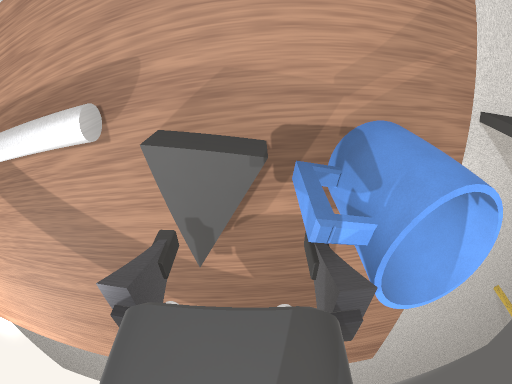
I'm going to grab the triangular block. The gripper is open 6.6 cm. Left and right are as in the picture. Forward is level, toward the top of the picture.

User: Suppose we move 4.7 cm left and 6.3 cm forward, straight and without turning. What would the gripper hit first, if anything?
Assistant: The mug

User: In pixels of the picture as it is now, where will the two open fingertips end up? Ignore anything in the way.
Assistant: (73, 128) and (201, 113)

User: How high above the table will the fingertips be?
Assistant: 5.8 cm
